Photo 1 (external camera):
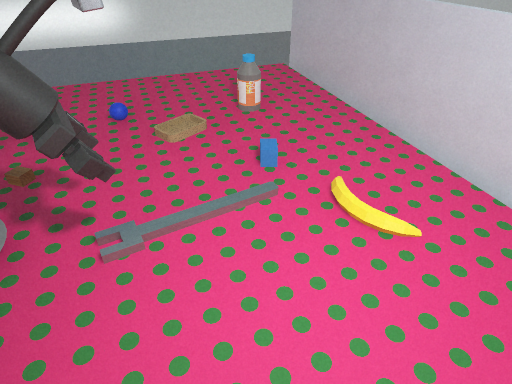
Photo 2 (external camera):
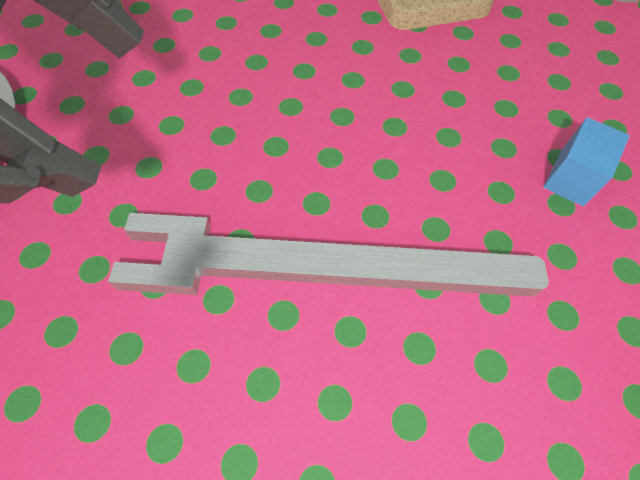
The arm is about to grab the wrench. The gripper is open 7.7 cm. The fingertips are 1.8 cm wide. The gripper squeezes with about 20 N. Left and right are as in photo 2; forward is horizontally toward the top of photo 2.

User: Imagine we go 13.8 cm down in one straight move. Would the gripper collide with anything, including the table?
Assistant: Yes.
